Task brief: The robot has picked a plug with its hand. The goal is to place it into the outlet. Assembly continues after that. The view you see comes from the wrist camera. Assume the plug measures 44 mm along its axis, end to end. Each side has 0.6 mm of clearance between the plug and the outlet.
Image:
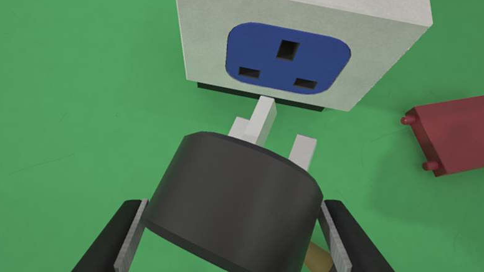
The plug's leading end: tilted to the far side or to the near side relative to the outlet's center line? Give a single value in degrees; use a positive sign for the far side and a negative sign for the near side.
-1
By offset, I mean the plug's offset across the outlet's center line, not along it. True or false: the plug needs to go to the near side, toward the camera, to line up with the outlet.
False
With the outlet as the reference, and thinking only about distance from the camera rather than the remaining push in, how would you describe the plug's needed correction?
Further from the camera
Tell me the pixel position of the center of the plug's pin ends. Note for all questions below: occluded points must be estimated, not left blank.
(272, 115)
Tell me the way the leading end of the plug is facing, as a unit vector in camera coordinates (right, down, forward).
[0.40, -0.84, 0.37]
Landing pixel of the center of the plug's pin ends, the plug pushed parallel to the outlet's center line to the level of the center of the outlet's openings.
(281, 57)
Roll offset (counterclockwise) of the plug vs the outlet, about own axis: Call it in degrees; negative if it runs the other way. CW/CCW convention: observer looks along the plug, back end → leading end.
17
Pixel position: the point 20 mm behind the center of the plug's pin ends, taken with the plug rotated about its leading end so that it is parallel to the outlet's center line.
(263, 177)
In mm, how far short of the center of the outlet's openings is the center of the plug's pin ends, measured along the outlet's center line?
23 mm
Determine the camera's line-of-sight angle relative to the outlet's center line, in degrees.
53
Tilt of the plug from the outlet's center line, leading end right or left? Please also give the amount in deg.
13 deg right
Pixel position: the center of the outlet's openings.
(282, 64)
